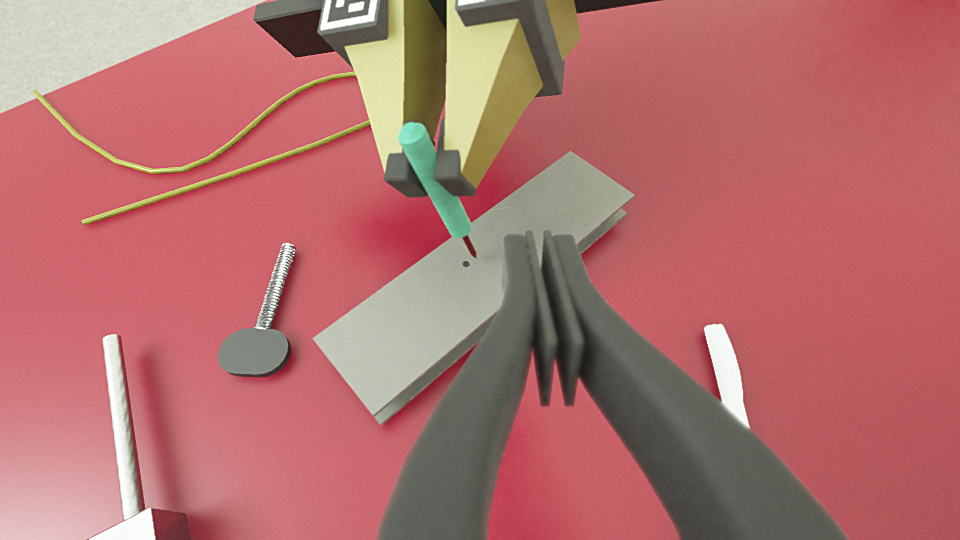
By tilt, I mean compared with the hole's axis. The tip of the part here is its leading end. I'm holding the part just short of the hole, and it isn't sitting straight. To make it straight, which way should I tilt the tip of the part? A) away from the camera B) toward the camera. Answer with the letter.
A

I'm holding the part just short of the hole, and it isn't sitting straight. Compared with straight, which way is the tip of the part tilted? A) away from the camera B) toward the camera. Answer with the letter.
B

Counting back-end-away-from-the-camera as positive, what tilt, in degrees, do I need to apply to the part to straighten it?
-2 degrees

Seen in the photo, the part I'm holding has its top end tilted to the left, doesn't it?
Yes

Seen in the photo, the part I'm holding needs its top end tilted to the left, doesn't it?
No

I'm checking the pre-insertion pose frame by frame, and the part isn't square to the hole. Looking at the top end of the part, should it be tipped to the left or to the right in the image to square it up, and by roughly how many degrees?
To the right, about 16°

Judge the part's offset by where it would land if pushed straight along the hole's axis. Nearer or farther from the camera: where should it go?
nearer

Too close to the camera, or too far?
Too far.

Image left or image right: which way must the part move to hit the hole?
Image left
